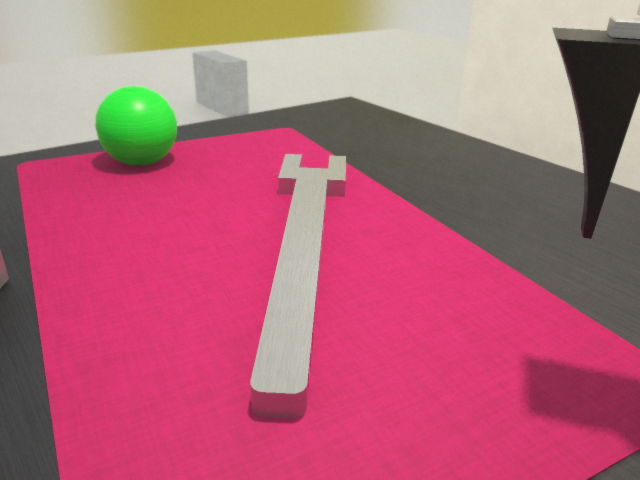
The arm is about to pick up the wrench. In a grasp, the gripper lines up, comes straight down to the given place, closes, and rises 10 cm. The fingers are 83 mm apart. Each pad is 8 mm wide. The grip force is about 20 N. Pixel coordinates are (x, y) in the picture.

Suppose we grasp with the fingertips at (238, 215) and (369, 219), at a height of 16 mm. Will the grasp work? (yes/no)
no
